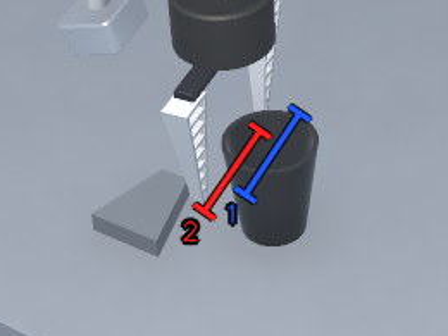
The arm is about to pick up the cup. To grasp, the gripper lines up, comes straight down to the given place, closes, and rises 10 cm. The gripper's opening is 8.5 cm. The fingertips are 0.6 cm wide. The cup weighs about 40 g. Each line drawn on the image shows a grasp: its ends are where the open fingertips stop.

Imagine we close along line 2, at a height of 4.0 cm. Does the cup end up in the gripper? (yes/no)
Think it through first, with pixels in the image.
Open fingertips: (204, 211) and (260, 130)
Way in: clear.
The fingers overlap it by 3.1 cm from their tips.
They meet a corner or a slope.
That's too steep for friction to hold.
Answer: no
